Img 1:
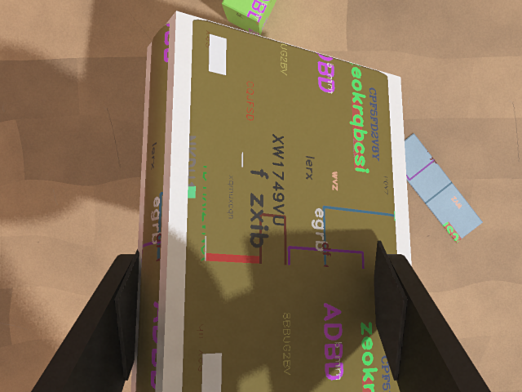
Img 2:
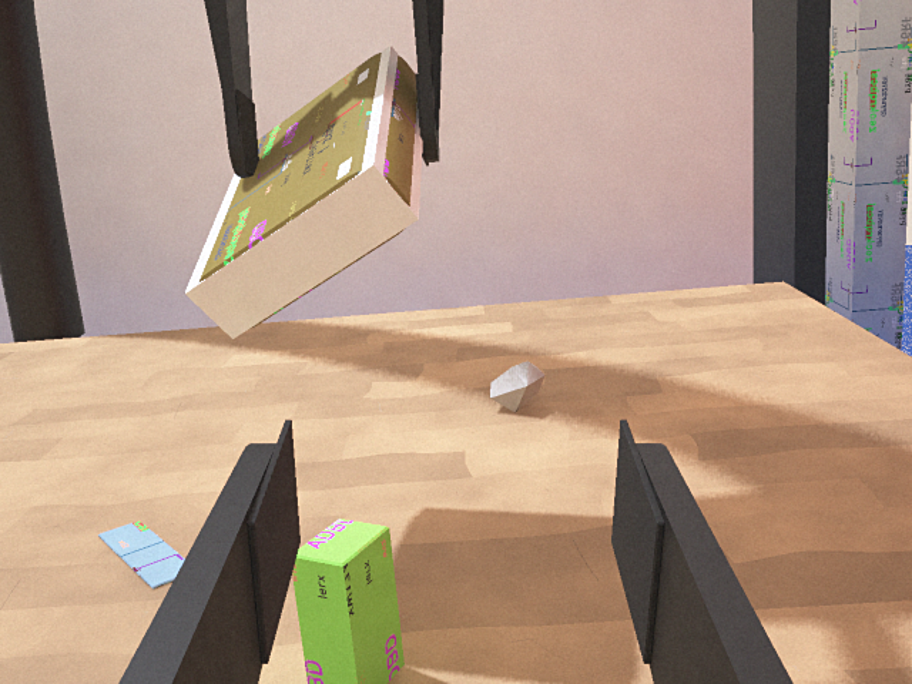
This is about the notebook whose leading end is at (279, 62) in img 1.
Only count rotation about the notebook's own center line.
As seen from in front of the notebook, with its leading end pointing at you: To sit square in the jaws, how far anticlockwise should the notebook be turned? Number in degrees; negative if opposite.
-30
